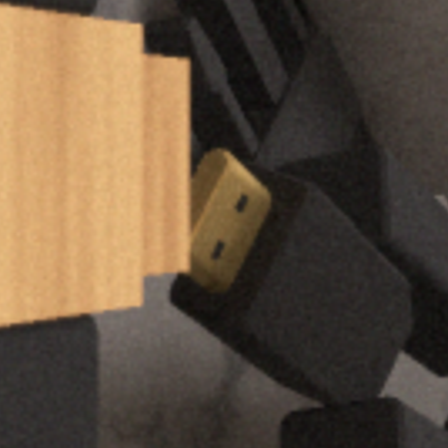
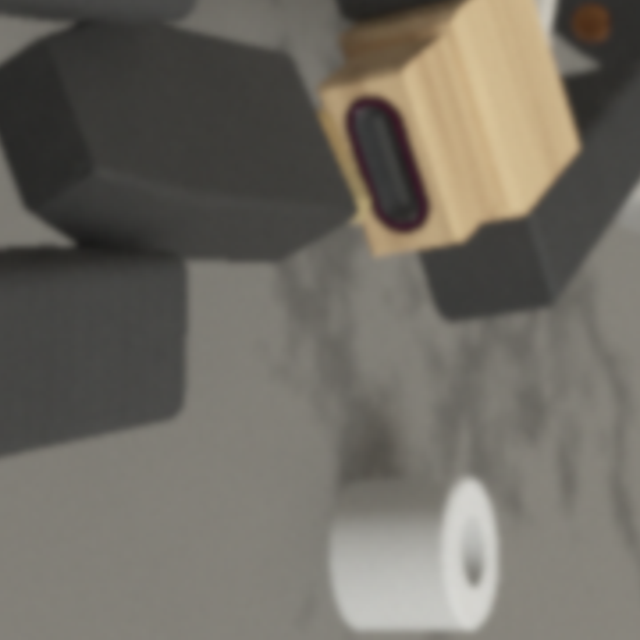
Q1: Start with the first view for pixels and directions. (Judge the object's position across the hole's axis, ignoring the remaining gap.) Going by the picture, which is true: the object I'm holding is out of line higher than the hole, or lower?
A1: lower

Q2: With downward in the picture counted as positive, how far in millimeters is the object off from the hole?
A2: +2.5 mm

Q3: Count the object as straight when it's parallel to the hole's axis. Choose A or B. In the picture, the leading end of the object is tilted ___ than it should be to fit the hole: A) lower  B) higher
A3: B
